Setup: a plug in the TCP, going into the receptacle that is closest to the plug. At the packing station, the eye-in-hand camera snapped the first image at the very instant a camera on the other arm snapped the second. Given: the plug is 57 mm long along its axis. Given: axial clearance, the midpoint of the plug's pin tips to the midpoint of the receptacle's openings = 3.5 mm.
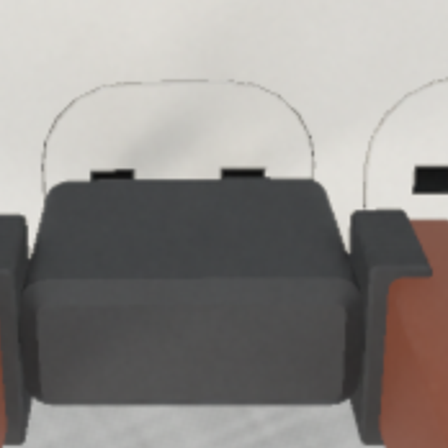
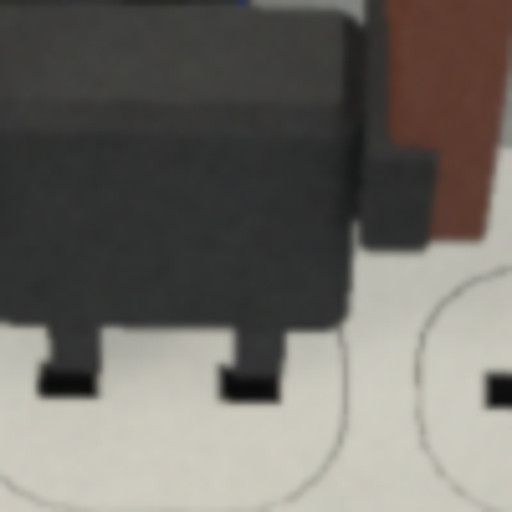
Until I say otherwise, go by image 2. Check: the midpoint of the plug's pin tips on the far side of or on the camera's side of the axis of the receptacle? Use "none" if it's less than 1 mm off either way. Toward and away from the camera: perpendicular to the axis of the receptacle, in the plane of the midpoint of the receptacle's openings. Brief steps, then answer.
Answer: Image 2: tip at (167, 363), receptacle at (158, 382)
Image 1: tip at (184, 188), receptacle at (177, 183)
Let g be the gap along the axis, d the offset away from image 2's camera, and s the offset to the right in image 2
s ≈ 1.1 mm
In image 2 it looks 2.3 mm out along the axis: 0.52 g + 0.85 d = 2.3
In image 1 it looks 0.9 mm out along the axis: 0.41 g - 0.91 d - 0.03 s = 0.9
Solving: g = 3.5 mm, d = 0.6 mm
Answer: none

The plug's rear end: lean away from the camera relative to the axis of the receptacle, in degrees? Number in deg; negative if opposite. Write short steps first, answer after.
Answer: Tip at (167, 363)
50 mm back along its center line: (163, 93)
If it were straight, that would be at (164, 114)
The difference has a component of 21.1 px away from the camera
At about 7.49 px/mm, that's 21.1 / 7.49 = 2.8 mm
Its rear end leans asin(2.8 / 50) = 3° that way, so its tip points towards the camera
Answer: +3

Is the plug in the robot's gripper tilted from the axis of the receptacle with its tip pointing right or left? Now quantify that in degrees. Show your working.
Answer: Tip at (167, 363)
50 mm back along its center line: (163, 93)
If it were straight, that would be at (164, 114)
The difference has a component of 0.7 px left
At about 9.39 px/mm, that's 0.7 / 9.39 = 0.1 mm
Its rear end leans asin(0.1 / 50) = 0° that way
Answer: 0°

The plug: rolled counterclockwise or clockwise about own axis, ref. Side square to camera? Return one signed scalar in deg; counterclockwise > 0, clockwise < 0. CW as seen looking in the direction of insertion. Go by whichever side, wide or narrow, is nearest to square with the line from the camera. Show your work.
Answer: Across its tip, its midline runs from (50, 360) to (284, 365)
Square to the camera, that would run from (50, 364) to (284, 361)
So it's rolled about 3° clockwise
Answer: -3
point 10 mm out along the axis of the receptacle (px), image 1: (178, 208)
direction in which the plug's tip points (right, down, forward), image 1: [0.06, -0.36, 0.93]
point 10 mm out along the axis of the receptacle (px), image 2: (157, 338)
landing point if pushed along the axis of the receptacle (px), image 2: (167, 378)
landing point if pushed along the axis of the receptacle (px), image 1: (183, 180)

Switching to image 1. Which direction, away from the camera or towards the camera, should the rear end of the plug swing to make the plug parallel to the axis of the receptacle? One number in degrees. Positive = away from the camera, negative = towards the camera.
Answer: +3

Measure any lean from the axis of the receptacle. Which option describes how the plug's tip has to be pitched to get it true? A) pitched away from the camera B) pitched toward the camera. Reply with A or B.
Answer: B
